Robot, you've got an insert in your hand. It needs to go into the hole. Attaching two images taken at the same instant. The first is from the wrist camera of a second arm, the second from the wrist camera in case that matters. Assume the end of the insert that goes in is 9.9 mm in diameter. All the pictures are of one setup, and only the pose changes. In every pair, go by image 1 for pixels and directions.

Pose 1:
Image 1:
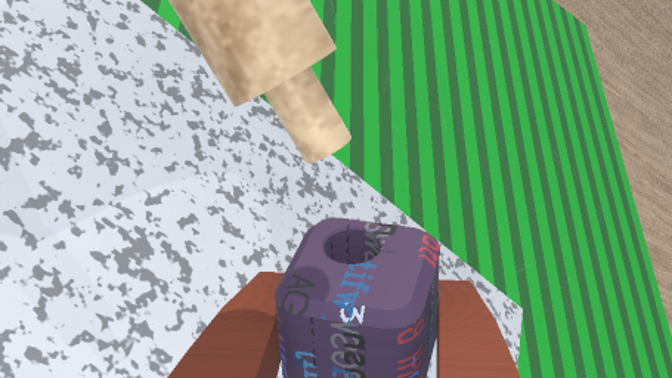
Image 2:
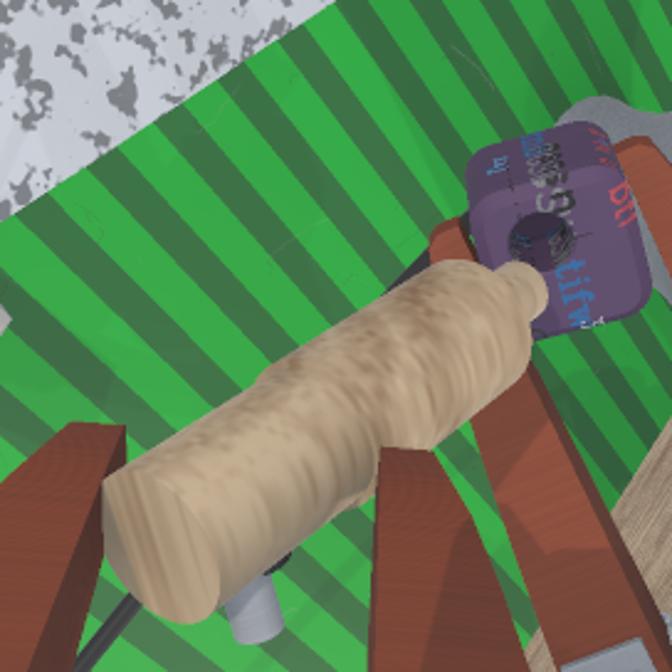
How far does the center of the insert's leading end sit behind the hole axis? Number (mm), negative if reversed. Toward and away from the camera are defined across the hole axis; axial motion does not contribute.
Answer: +3.3
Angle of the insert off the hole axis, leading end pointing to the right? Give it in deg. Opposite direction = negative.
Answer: +28

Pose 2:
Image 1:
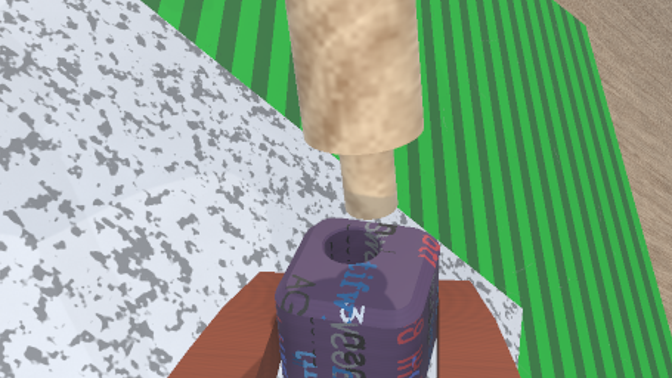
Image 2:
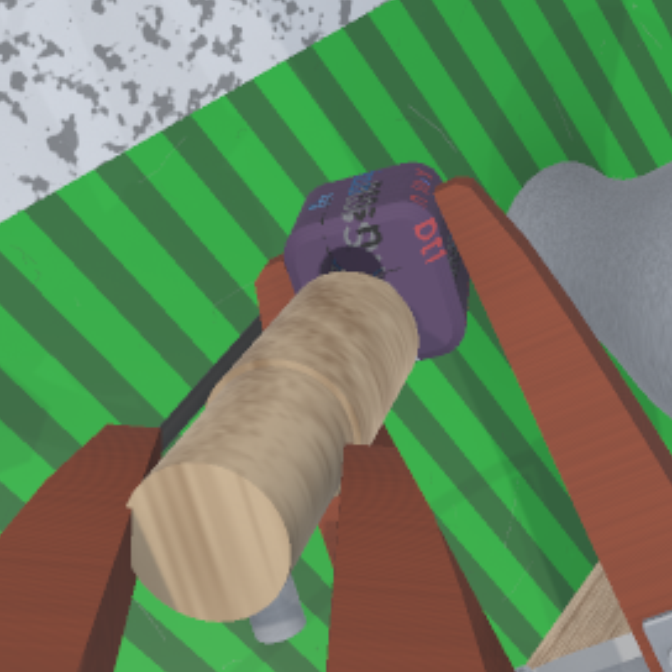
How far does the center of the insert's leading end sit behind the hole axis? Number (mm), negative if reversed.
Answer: -3.0
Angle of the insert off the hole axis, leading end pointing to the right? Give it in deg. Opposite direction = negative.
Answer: +4

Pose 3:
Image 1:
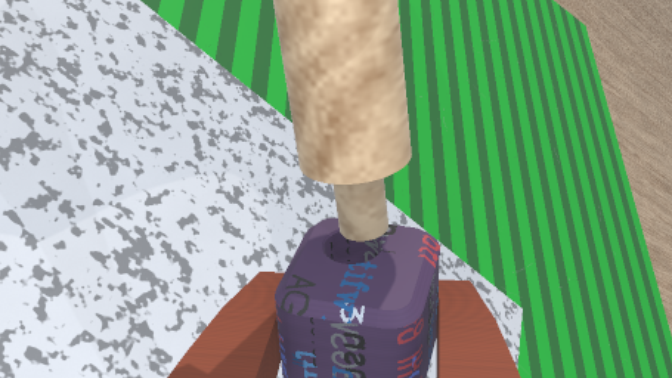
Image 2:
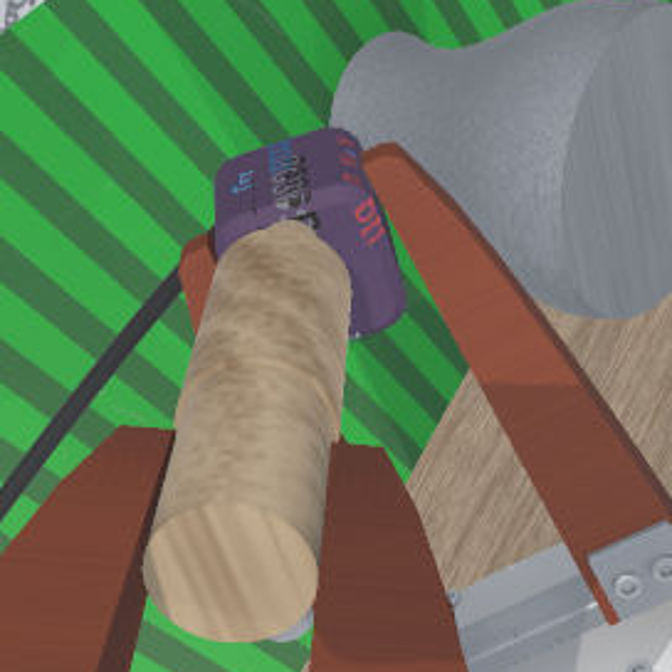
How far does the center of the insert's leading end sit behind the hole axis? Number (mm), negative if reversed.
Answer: +3.6
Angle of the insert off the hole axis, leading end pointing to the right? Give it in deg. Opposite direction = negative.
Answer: +5

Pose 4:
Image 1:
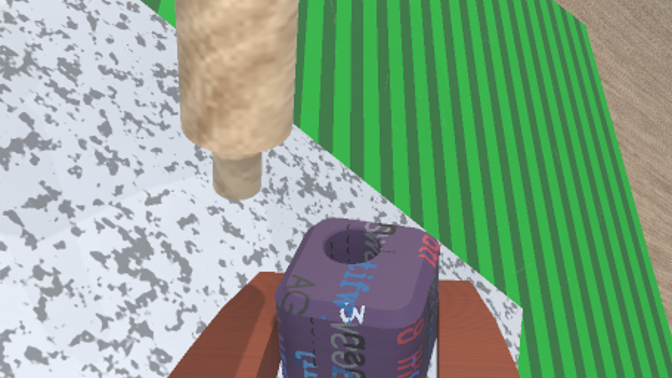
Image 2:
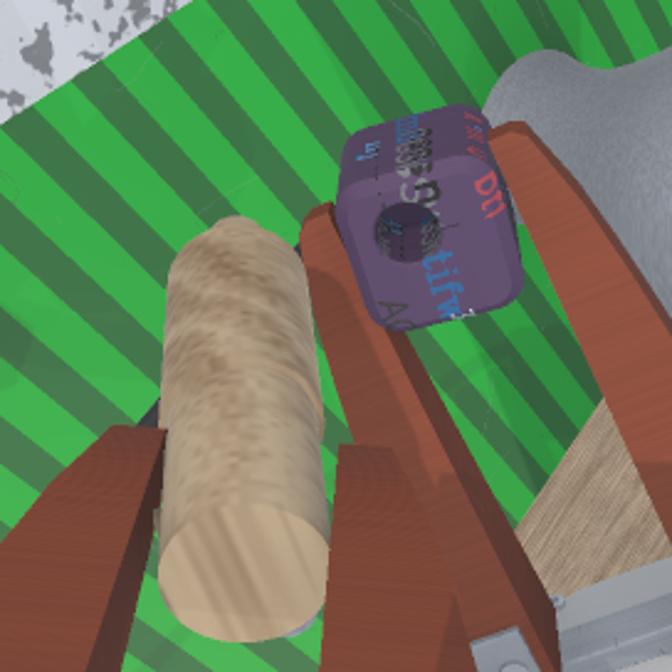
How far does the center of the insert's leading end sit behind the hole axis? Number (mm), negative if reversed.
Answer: +17.4
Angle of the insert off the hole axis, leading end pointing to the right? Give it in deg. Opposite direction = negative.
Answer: -6

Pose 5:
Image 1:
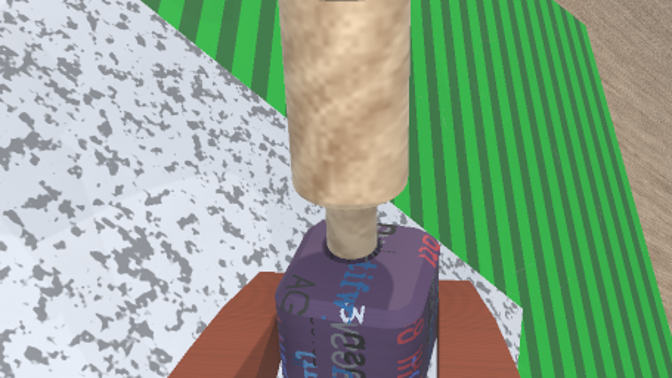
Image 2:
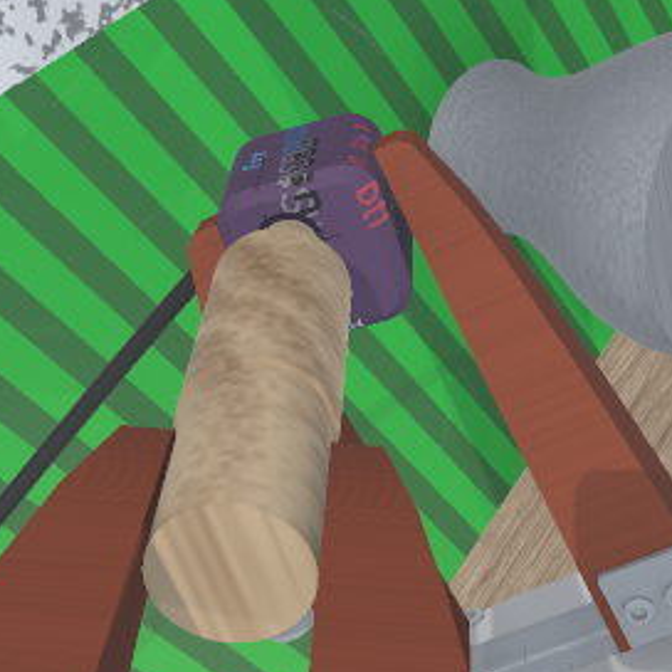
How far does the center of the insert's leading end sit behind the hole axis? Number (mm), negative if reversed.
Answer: 0.0
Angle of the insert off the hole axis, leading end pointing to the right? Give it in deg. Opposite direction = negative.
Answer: 0

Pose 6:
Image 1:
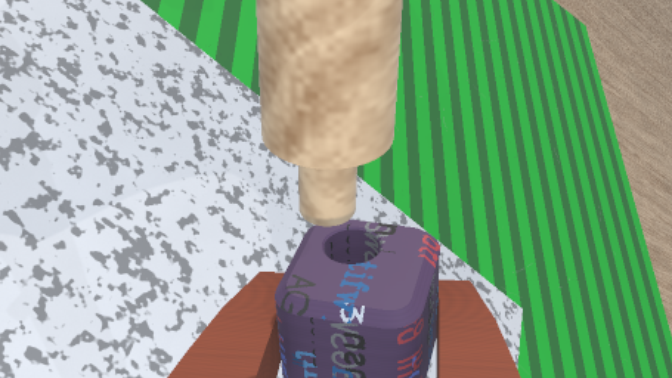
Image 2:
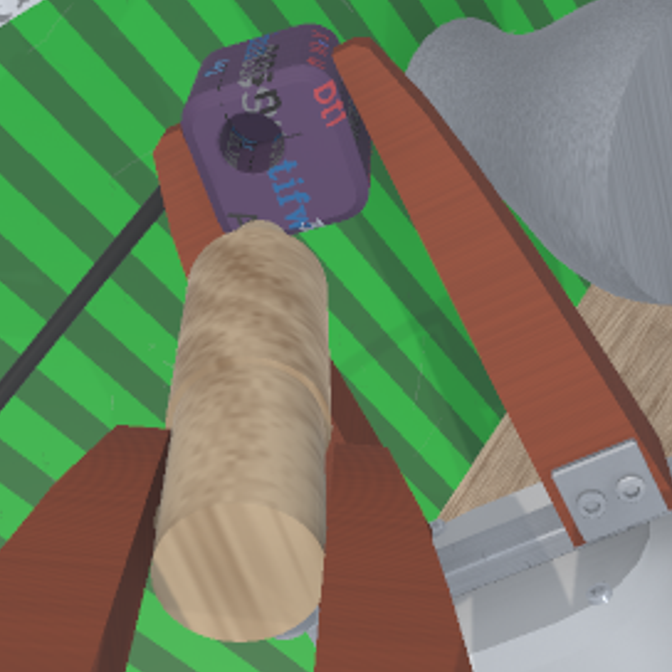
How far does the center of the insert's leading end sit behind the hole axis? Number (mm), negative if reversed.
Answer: -10.8
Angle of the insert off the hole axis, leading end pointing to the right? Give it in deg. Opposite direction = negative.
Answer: -3
